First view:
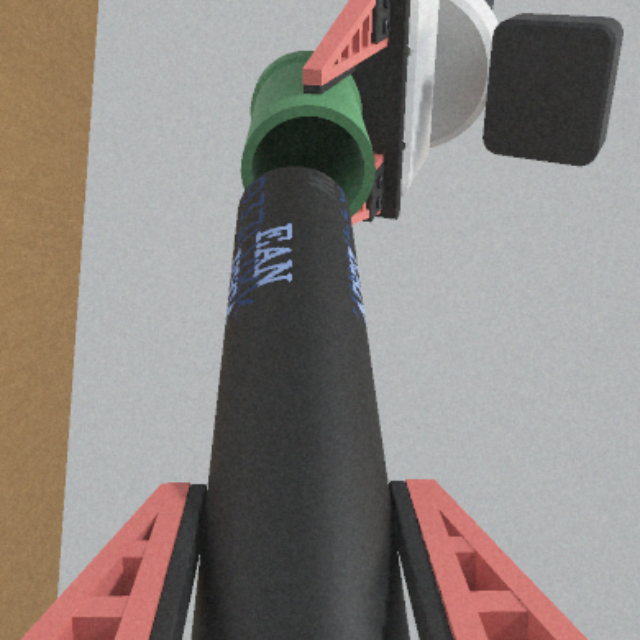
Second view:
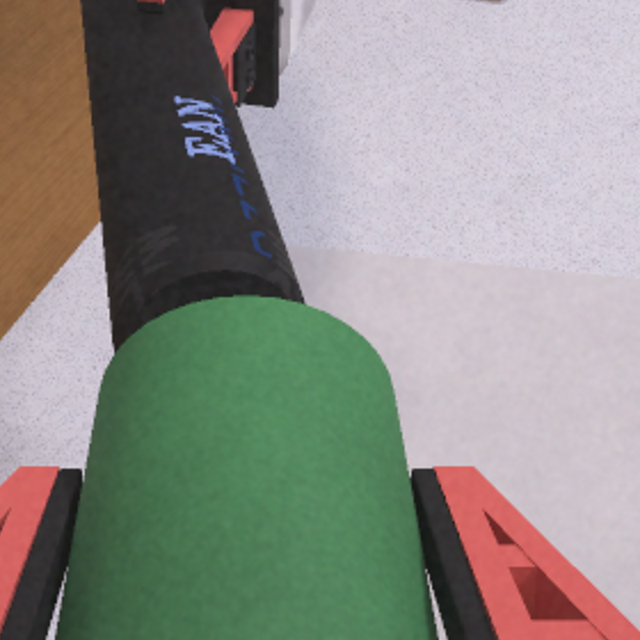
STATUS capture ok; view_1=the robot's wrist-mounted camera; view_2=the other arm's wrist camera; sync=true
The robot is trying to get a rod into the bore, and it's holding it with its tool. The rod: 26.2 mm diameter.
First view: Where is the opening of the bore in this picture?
(308,171)

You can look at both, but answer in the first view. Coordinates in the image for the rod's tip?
(293,211)

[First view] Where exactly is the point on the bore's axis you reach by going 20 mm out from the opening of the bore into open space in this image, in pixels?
(308,200)

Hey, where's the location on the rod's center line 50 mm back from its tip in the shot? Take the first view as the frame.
(296,367)

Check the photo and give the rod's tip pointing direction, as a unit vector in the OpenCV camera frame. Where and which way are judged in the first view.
[-0.01, -0.55, 0.83]

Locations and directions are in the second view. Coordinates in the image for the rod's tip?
(212,338)

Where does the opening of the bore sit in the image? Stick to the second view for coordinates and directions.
(246,410)

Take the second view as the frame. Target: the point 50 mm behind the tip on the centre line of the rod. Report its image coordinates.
(169,140)

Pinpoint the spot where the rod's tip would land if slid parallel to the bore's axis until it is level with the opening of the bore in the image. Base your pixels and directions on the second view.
(208,432)

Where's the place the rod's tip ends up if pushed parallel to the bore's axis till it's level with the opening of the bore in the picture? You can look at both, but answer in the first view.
(294,187)

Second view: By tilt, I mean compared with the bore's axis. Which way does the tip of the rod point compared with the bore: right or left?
Right

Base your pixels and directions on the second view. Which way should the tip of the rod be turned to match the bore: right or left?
Left

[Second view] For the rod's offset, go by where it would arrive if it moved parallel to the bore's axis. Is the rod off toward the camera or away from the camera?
away from the camera

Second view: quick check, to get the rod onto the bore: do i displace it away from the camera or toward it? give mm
toward the camera, 3.7 mm
